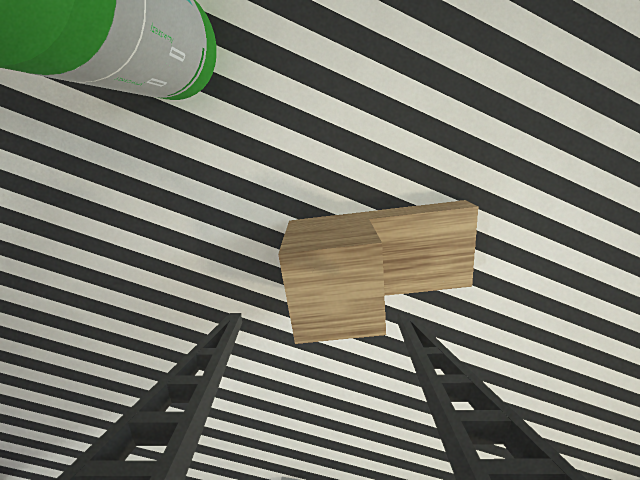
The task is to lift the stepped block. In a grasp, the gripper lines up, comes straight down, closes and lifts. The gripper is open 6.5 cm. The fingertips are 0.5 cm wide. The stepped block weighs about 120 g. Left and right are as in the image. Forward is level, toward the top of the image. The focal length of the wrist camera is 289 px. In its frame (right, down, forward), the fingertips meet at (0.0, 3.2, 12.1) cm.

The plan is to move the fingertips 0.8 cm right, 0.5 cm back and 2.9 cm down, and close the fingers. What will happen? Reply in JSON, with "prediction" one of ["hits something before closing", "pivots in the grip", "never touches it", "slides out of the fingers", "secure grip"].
{"prediction": "secure grip"}

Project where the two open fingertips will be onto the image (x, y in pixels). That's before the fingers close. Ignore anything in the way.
(272, 291) and (398, 290)
